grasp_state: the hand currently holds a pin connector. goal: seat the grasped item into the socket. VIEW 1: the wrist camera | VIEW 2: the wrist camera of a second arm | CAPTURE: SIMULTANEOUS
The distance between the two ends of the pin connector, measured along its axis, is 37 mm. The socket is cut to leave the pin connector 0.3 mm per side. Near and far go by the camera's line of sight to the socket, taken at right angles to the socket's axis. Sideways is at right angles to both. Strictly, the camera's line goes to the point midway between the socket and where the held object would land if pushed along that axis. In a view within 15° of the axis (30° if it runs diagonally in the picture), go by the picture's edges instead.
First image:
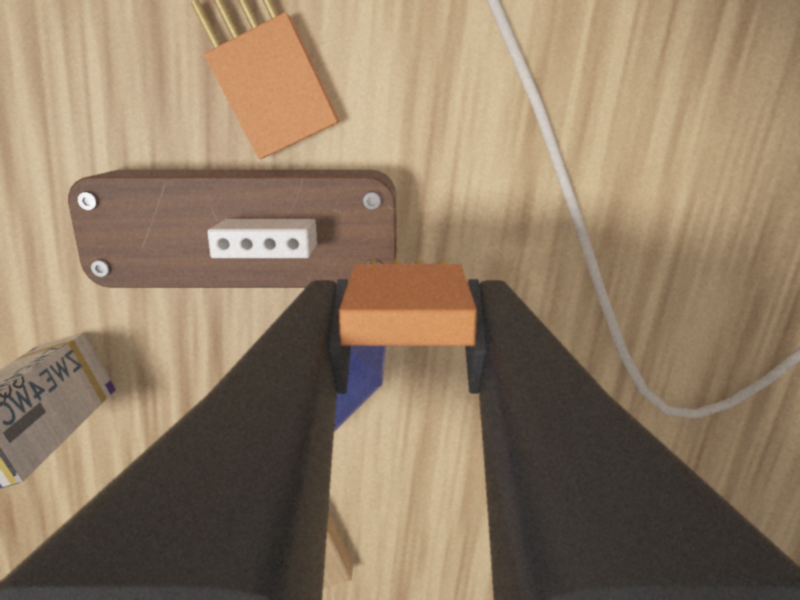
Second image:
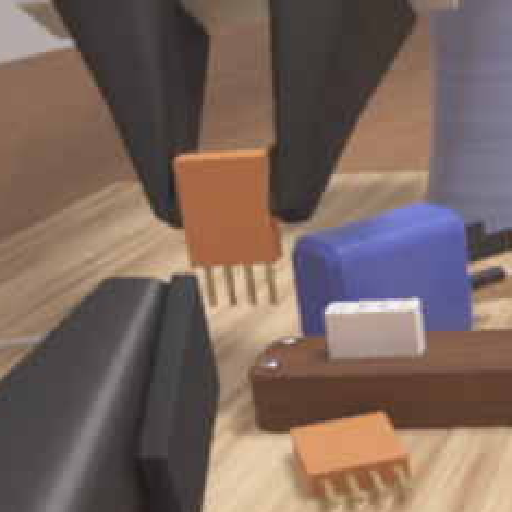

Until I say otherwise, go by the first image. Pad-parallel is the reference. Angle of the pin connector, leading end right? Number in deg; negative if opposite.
0
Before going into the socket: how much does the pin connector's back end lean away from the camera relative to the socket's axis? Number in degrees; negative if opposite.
0
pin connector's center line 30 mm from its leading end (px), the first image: (407, 312)
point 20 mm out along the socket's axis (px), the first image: (230, 271)
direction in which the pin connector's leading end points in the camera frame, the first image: [0.00, -0.33, 0.95]
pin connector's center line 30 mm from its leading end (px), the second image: (225, 183)
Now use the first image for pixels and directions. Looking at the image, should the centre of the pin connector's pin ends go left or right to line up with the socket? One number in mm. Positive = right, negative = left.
-31
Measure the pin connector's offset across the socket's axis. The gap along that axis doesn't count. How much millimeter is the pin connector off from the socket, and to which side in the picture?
31 mm to the right
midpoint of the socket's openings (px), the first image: (258, 244)
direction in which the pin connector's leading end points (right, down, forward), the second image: [0.09, 0.95, 0.31]
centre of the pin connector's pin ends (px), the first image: (407, 262)
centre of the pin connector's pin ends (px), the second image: (243, 305)
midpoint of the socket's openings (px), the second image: (372, 305)
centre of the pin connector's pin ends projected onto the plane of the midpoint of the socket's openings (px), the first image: (407, 262)
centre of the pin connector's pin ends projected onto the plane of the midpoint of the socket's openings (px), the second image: (243, 305)
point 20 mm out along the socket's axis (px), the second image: (362, 223)
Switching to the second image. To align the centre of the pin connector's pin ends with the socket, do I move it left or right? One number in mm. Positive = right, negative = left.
30
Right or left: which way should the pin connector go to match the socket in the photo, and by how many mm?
Right, 30 mm
